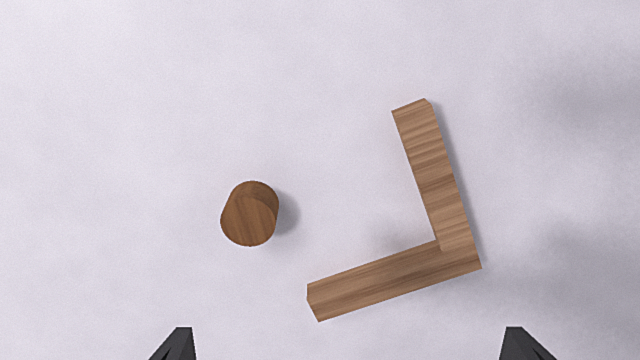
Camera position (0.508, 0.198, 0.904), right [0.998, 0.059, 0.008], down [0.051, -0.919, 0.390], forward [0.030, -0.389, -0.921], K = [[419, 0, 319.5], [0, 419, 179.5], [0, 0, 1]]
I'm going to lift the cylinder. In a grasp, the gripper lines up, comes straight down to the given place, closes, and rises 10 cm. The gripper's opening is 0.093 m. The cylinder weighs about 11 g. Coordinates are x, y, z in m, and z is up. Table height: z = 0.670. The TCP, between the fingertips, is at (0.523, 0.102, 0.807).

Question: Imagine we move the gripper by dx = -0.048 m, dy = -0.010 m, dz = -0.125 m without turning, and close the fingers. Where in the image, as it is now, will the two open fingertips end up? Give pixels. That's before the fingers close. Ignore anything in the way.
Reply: (170, 194) and (330, 194)

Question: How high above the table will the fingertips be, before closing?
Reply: 0.012 m

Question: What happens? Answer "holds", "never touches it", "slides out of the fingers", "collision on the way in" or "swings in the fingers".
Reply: holds

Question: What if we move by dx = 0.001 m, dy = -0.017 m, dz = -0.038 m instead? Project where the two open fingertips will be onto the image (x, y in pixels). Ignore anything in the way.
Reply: (225, 308) and (457, 308)
